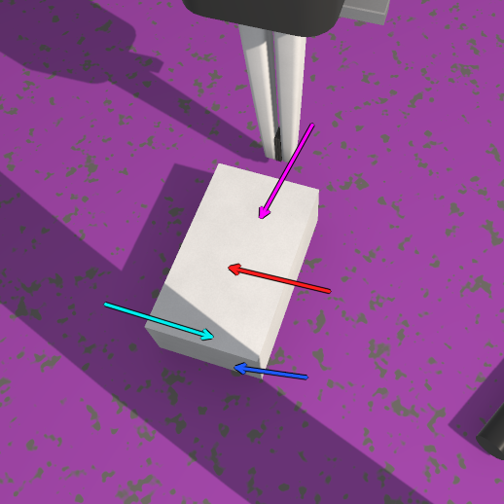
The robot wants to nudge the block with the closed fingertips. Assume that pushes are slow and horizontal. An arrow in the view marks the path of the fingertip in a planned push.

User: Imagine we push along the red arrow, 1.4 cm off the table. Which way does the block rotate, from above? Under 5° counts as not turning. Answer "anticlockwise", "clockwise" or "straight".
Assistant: straight
